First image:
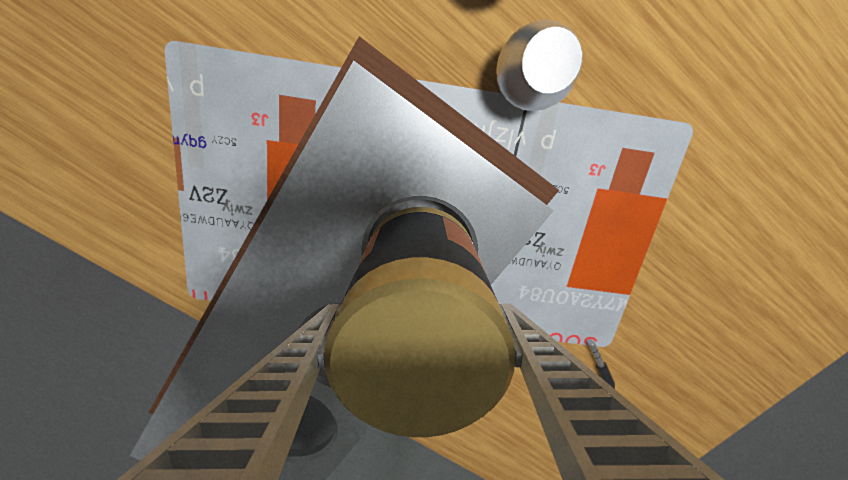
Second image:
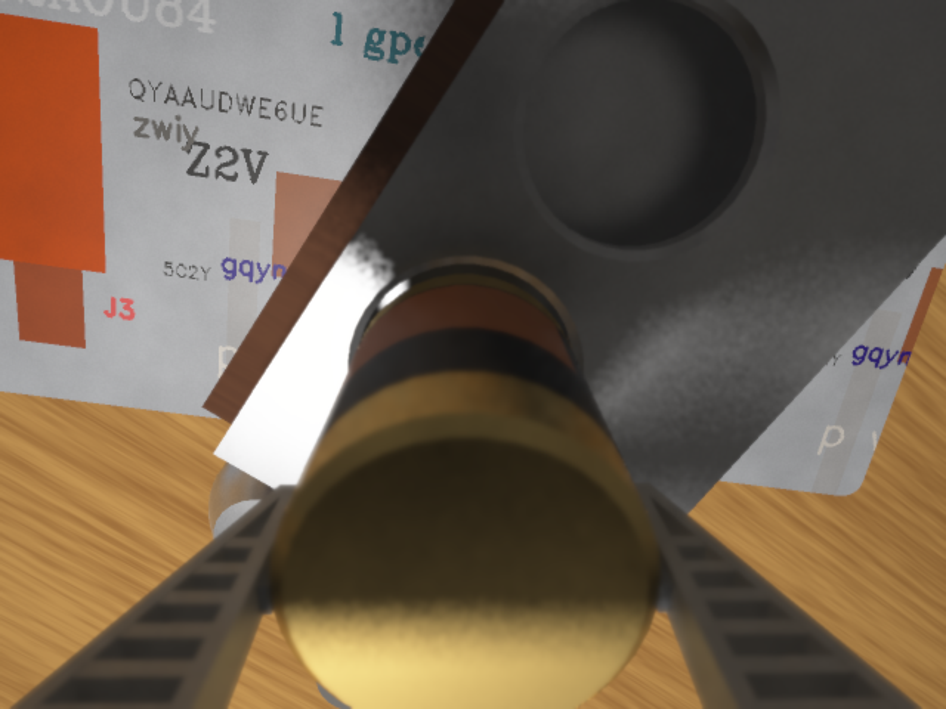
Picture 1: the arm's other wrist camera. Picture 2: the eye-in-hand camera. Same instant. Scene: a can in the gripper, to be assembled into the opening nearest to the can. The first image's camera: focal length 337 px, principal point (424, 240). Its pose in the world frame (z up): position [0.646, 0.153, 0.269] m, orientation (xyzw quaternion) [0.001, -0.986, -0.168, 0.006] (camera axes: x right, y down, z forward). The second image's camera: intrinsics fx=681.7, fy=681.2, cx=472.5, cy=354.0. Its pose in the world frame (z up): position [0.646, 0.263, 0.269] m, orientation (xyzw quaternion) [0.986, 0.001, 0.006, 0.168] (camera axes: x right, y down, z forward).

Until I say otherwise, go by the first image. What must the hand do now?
It's lined up and straight, so slide it straight in.

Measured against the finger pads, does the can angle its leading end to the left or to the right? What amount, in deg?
0°

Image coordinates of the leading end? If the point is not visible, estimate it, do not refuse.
(420, 257)

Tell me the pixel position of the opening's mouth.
(419, 253)

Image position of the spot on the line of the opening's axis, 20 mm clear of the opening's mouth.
(419, 272)

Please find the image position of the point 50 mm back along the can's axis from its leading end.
(420, 320)

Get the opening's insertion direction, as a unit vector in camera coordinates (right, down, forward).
[-0.01, -0.33, 0.94]

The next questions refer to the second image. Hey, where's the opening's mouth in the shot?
(465, 373)

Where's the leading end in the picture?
(464, 378)

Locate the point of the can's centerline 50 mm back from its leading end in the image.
(465, 502)

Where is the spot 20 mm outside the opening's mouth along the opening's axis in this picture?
(465, 410)

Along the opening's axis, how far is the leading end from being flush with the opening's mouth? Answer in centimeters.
0.40 cm

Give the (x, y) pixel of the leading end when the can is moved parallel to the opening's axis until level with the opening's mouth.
(464, 371)

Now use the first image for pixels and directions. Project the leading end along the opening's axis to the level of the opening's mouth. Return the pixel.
(420, 254)
